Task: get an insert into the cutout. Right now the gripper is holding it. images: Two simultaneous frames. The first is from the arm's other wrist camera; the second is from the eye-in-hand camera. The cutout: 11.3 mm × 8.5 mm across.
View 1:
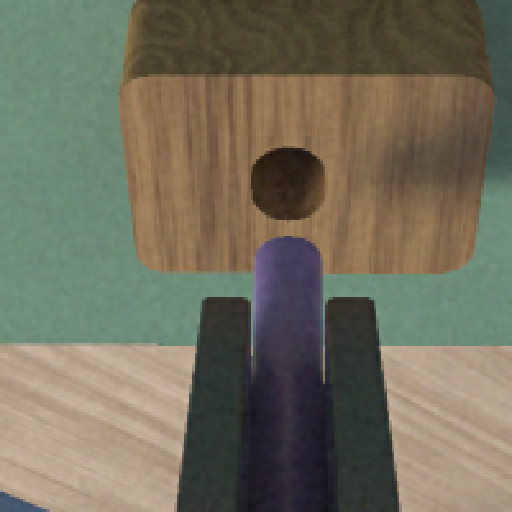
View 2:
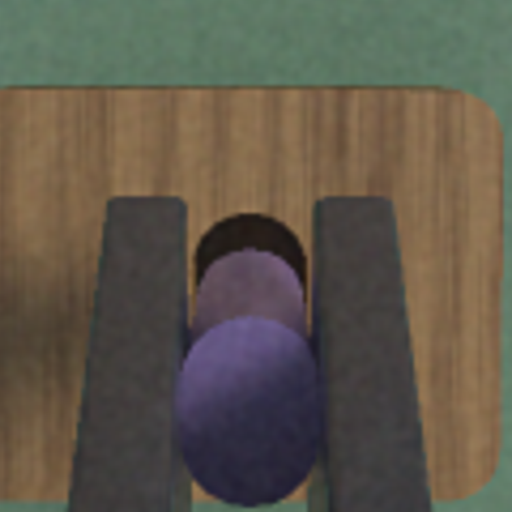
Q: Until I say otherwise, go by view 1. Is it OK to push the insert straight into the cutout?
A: No. Move the insert 1 mm further from the camera. Then push it straight in.
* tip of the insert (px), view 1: [288, 269]
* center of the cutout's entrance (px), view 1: [288, 184]
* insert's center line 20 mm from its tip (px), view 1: [288, 416]
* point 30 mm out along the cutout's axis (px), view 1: [288, 389]
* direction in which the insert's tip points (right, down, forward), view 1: [0.00, -0.75, 0.66]
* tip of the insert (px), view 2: [249, 324]
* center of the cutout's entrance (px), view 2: [249, 290]
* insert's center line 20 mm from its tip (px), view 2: [249, 368]
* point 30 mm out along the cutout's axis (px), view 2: [249, 347]
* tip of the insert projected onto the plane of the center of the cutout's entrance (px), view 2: [249, 299]
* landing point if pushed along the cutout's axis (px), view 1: [288, 180]
